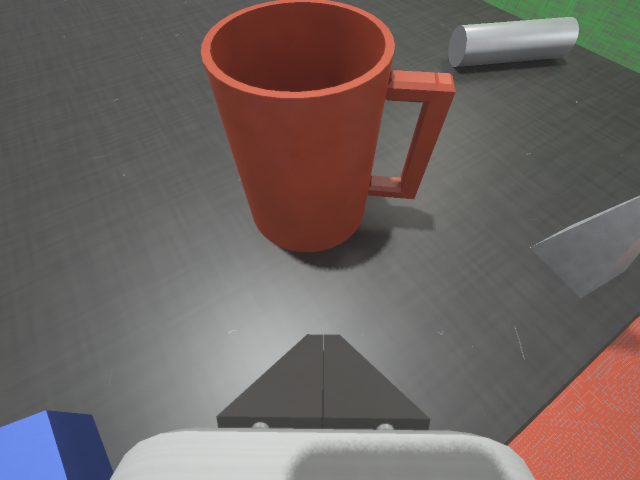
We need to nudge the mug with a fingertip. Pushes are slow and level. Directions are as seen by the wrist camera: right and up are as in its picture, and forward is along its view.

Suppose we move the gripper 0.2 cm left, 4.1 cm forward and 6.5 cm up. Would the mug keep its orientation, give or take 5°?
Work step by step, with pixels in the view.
The push goes from (323, 344) to (319, 214).
In the view, it goes mostly up.
The center of mass is at (316, 153). Projected to the push's height, it's at (317, 189).
The push's line passes through the center of mass.
Pushing up, through the center of mass, slides it with almost no turn.
Answer: Yes.
